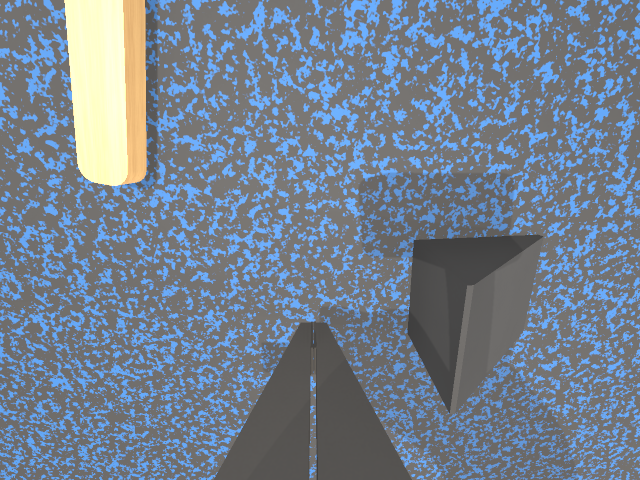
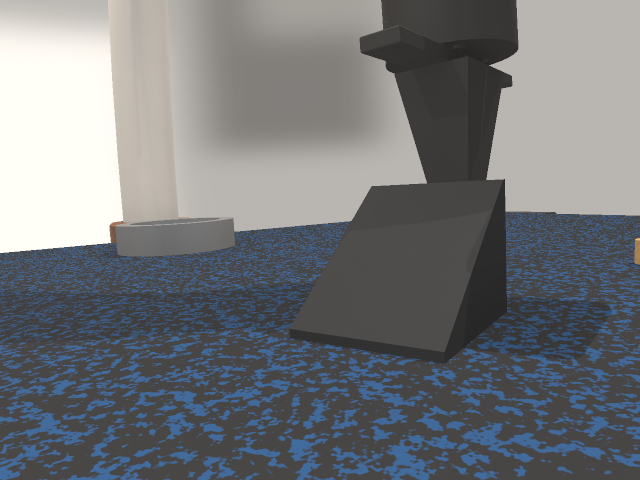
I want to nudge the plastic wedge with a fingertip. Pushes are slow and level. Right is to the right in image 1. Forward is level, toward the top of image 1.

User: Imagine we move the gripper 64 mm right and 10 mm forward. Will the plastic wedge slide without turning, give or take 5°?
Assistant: Yes.

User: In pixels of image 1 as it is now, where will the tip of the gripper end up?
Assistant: (468, 312)

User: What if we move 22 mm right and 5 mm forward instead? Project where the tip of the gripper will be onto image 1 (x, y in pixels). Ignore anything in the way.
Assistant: (366, 322)

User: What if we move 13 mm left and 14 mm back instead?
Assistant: (283, 361)
